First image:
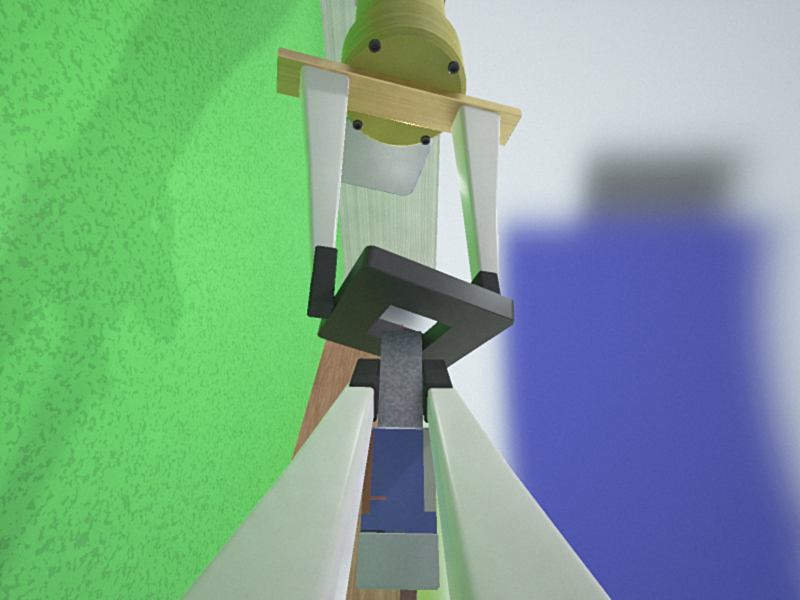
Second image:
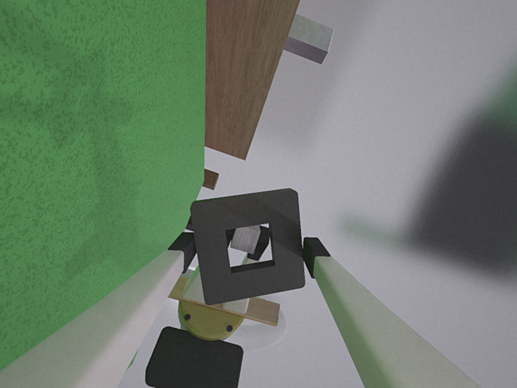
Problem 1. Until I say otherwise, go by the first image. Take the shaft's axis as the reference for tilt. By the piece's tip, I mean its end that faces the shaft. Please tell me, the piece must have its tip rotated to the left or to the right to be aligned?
To the right.

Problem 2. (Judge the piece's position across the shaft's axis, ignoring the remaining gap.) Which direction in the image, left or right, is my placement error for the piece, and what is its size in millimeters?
Right, 1.8 mm

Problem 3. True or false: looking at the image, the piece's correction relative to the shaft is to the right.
False

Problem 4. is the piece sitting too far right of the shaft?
yes
